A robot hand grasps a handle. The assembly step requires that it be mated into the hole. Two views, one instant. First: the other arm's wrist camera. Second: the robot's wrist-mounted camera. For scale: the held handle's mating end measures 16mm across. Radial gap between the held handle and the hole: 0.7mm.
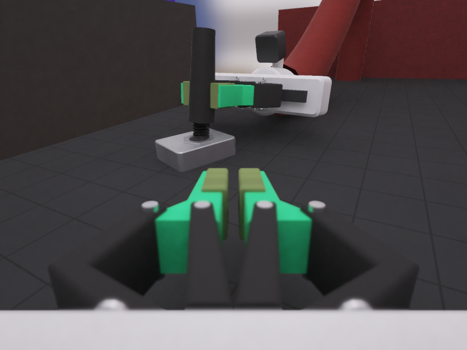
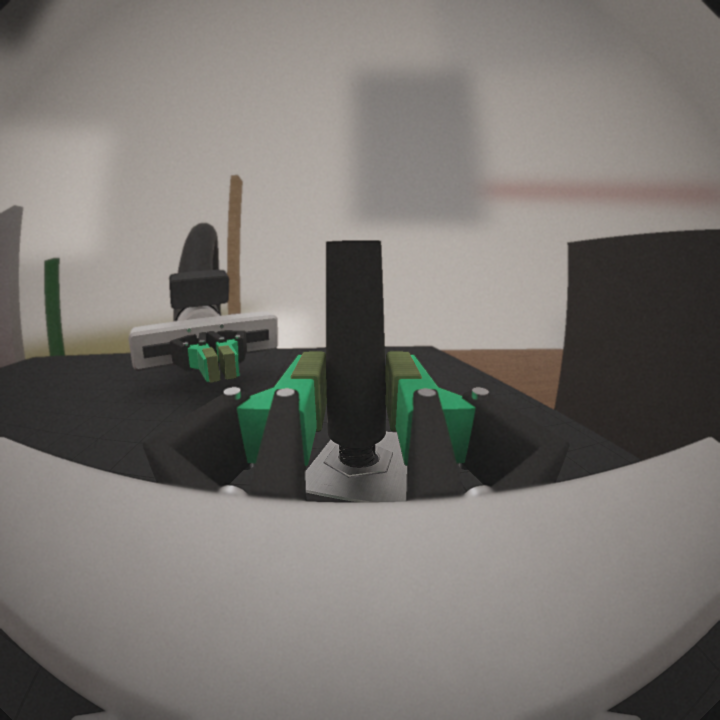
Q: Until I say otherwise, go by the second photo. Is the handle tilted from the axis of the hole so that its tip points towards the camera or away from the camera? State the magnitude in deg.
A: away, 8 degrees

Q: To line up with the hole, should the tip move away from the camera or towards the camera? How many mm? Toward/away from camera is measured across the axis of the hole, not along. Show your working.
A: The second photo: tip at (357, 457), hole at (359, 456)
The first photo: tip at (201, 136), hole at (198, 138)
Let g be the gap along the axis, d the offset away from the second photo's camera, and s the offset to the right in the second photo
s ≈ -0.8 mm
In the second photo it looks -0.2 mm out along the axis: 0.87 g + 0.5 d = -0.2
In the first photo it looks 1.4 mm out along the axis: 0.95 g - 0.22 d + 0.2 s = 1.4
Solving: g = 1.1 mm, d = -2.3 mm
Answer: away, 2.3 mm

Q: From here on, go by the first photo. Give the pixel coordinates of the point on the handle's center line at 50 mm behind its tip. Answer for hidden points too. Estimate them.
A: (202, 79)

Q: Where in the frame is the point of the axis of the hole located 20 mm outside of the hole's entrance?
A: (196, 116)

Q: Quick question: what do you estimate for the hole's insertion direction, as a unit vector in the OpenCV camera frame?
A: [0.03, 0.90, 0.43]

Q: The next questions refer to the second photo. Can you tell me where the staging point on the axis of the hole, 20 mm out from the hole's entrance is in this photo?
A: (359, 415)

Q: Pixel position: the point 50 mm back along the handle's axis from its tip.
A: (355, 348)

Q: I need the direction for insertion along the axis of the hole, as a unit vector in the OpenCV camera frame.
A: [0.00, 0.98, 0.21]

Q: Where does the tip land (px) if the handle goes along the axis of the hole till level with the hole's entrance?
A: (357, 459)

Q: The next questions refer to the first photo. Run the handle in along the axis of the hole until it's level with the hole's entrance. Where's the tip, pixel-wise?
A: (201, 137)

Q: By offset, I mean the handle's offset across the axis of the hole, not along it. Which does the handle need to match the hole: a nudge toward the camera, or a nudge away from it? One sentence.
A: It needs a nudge toward the camera.

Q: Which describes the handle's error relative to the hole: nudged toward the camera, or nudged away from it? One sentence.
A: It's nudged away from the camera.

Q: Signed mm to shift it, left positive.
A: 2.2 mm
